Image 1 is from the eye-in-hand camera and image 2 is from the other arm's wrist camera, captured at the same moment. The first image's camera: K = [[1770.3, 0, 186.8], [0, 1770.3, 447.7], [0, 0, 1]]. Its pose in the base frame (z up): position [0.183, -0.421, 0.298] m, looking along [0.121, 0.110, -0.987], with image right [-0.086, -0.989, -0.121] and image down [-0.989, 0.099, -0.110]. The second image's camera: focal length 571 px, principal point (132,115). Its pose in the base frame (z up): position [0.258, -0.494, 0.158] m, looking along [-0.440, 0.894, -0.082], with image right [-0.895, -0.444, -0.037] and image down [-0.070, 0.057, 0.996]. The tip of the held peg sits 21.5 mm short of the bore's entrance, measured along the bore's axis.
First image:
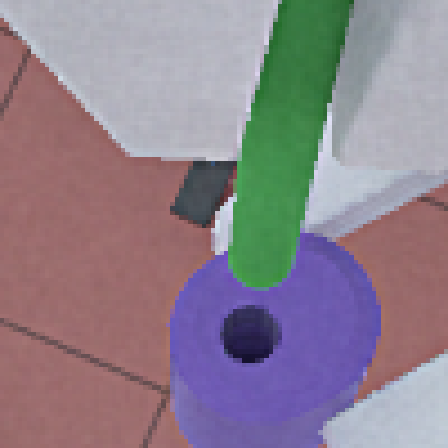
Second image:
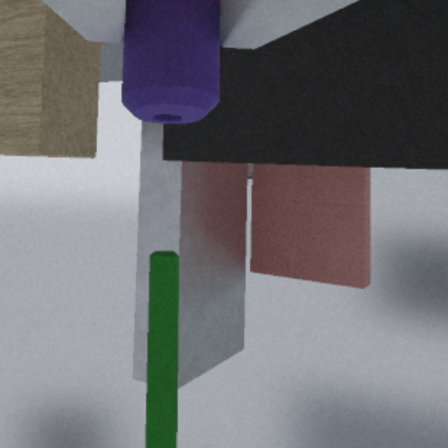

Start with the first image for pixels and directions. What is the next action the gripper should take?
It's lined up and straight, so push it straight in.
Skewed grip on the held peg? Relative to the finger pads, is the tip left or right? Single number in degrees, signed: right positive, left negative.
2
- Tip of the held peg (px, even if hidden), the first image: (260,260)
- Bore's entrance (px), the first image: (249,333)
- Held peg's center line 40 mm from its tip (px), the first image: (298,33)
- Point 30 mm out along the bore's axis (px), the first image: (265,224)
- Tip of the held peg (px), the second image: (164,250)
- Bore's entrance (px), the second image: (167,118)
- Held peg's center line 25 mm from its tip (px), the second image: (161,424)
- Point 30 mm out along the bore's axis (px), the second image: (163,307)
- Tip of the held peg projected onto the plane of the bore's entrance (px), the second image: (167,118)
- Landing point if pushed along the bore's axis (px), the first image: (249,333)
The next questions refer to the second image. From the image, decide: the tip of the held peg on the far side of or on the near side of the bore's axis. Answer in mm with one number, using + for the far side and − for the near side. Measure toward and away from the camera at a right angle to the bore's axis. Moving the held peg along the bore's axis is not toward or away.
0
